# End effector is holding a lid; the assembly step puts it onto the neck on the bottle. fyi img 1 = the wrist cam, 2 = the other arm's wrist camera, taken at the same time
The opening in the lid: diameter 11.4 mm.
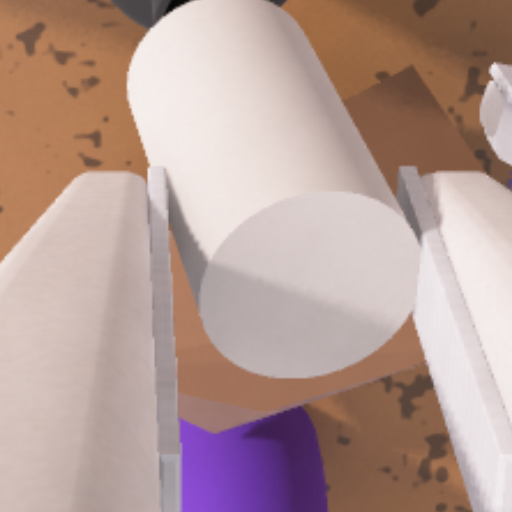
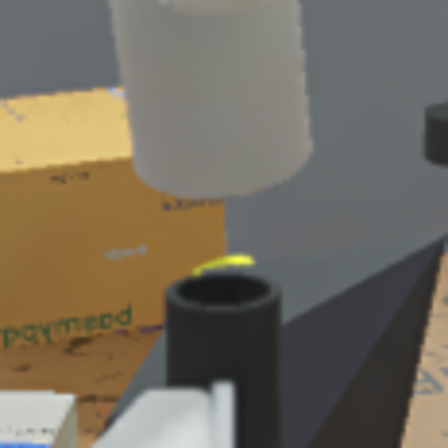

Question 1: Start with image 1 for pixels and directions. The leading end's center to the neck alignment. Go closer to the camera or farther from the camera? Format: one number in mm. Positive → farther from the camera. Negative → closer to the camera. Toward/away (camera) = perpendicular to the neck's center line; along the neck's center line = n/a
0.2
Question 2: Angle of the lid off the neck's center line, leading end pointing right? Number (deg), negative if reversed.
-8.4
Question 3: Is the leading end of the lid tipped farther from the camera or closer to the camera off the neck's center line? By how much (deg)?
closer, 8.7 degrees
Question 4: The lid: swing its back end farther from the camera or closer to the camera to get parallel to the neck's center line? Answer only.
closer
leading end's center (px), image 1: (219, 76)
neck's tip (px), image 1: (212, 23)
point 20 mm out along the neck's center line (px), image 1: (225, 117)
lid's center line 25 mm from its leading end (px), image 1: (299, 259)
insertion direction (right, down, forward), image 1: [0.00, -0.35, 0.94]
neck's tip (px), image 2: (222, 289)
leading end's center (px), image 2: (222, 158)
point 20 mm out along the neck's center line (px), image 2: (218, 70)
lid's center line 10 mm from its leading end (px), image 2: (210, 52)
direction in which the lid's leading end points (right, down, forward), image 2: [0.10, 0.87, 0.49]
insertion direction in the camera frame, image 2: [0.02, 0.95, 0.31]
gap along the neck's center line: 12.2 mm
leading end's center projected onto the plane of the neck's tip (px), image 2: (224, 289)
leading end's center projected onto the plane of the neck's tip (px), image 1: (212, 22)
